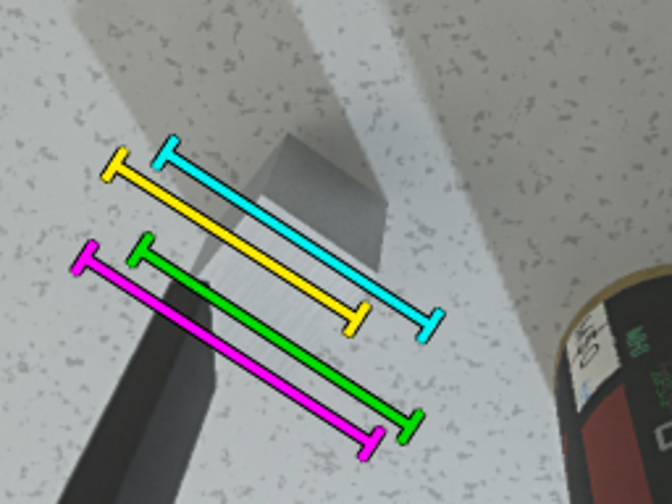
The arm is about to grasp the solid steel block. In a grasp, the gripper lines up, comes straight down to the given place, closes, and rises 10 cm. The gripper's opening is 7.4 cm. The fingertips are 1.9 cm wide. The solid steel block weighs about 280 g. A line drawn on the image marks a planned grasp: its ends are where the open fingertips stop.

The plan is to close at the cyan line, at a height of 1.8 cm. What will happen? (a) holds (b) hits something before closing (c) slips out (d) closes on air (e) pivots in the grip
a
